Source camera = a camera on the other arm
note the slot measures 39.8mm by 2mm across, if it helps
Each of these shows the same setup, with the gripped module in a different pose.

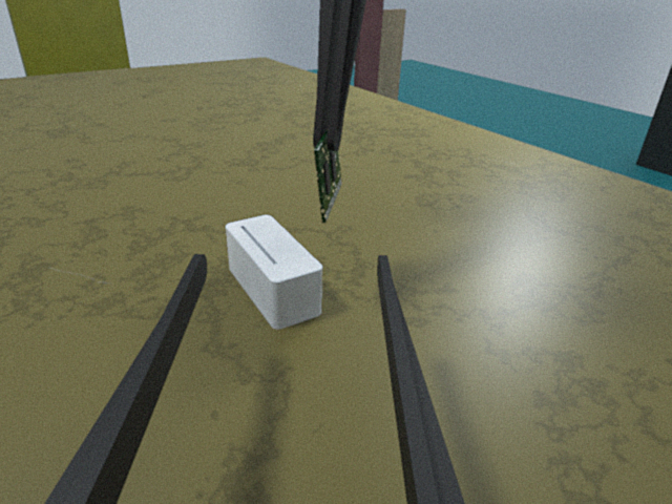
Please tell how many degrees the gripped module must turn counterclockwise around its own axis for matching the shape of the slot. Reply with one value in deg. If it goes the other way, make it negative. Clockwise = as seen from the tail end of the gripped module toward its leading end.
41
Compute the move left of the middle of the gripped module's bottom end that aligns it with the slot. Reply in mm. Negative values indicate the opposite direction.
34.0
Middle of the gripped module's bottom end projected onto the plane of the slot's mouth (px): (331, 251)
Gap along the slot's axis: 24.8 mm

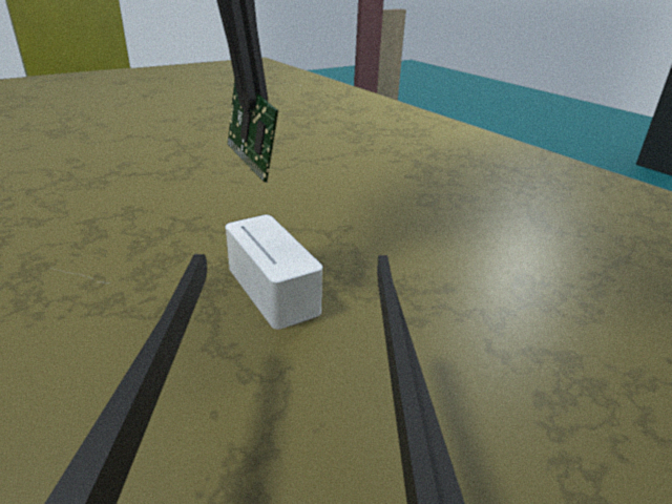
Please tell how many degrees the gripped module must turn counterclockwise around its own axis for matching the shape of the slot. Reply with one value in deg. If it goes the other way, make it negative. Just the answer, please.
-2
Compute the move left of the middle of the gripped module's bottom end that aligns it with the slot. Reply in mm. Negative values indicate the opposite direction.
-3.1
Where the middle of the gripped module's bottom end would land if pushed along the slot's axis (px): (250, 237)
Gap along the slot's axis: 37.8 mm

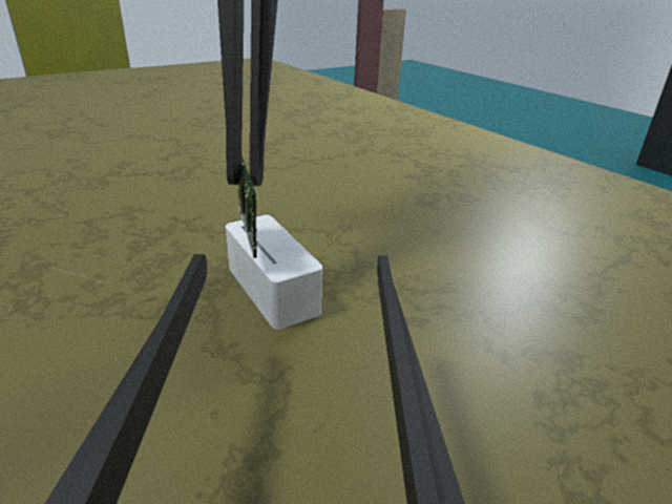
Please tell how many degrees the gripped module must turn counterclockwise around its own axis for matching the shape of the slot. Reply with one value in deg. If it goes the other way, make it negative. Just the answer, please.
13
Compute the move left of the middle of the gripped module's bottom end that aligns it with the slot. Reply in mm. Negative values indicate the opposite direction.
-4.4
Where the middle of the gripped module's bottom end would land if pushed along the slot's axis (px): (248, 251)
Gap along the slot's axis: 10.1 mm

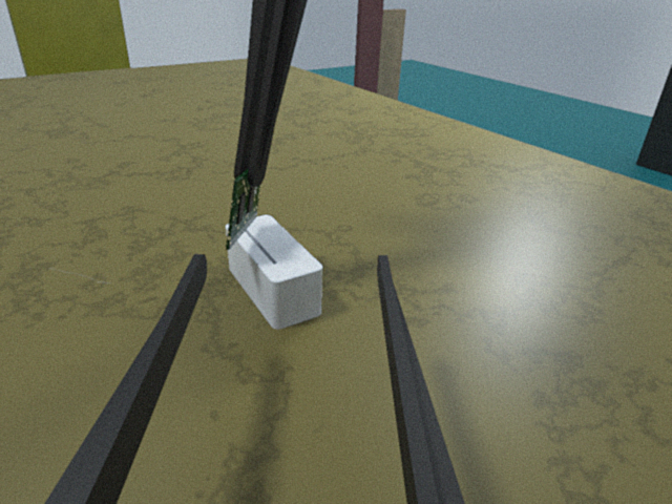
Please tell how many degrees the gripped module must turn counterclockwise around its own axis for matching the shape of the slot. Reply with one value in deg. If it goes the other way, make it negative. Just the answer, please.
40
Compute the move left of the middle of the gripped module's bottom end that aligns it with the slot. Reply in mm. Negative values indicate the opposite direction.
-6.8
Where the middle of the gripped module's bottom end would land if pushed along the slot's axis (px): (243, 247)
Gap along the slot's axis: 7.7 mm

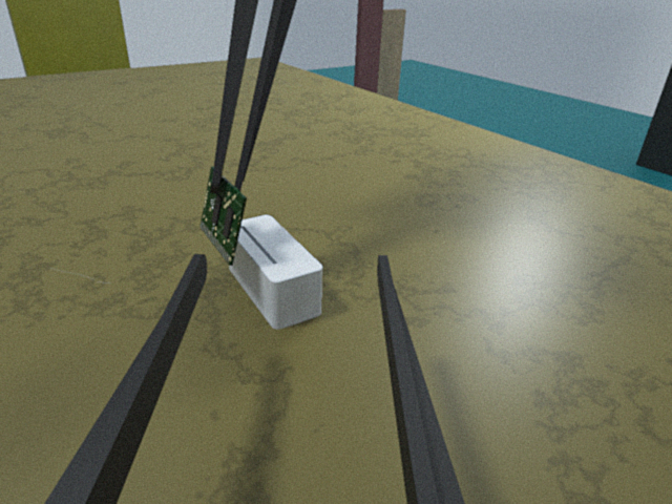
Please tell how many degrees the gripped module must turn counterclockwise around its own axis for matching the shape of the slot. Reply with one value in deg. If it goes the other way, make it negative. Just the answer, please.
0
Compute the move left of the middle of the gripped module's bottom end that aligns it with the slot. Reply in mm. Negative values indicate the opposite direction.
-19.3
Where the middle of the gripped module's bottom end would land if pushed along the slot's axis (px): (215, 251)
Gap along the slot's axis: 3.0 mm

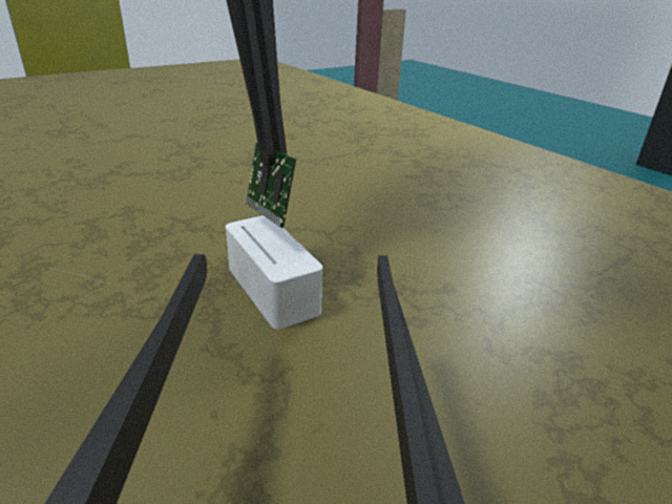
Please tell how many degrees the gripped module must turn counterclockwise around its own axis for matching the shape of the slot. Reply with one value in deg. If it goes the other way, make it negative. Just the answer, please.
0
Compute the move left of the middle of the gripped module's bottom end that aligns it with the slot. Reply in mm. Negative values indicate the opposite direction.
3.4
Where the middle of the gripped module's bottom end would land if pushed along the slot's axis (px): (264, 236)
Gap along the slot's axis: 11.5 mm

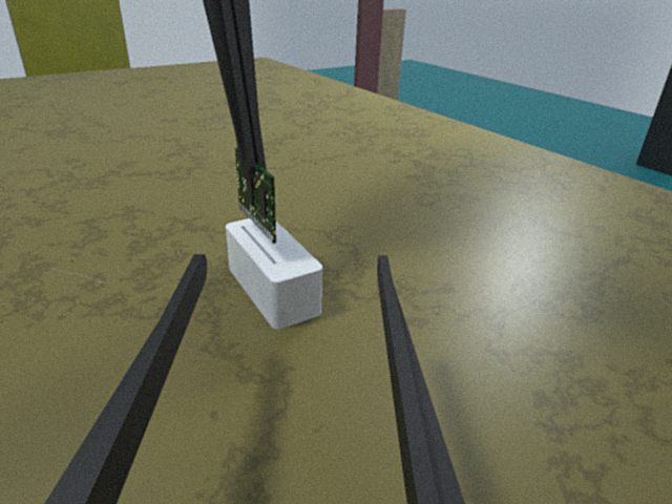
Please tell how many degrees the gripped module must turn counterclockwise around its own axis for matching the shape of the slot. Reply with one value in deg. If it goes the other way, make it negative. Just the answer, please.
0
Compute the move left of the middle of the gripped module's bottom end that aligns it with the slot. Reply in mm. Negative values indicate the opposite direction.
0.0
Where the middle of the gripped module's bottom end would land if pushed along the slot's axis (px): (257, 243)
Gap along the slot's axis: 10.1 mm

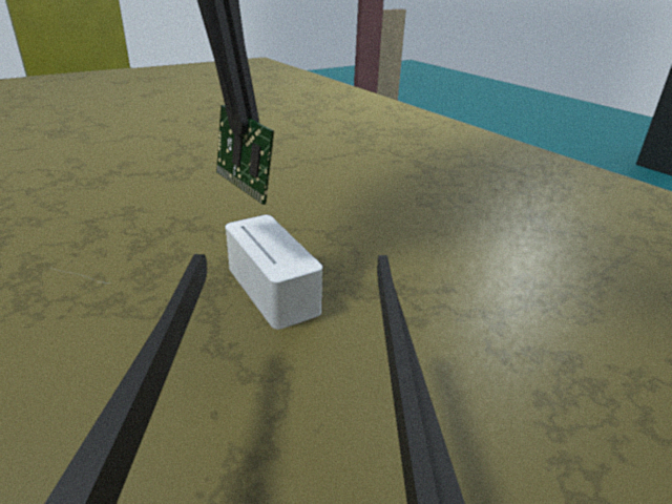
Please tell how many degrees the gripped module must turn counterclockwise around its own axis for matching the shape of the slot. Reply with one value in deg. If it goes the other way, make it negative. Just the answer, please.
-9
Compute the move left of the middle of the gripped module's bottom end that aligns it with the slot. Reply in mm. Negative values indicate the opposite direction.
-6.4
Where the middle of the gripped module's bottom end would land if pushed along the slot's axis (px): (243, 246)
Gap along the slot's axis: 29.4 mm
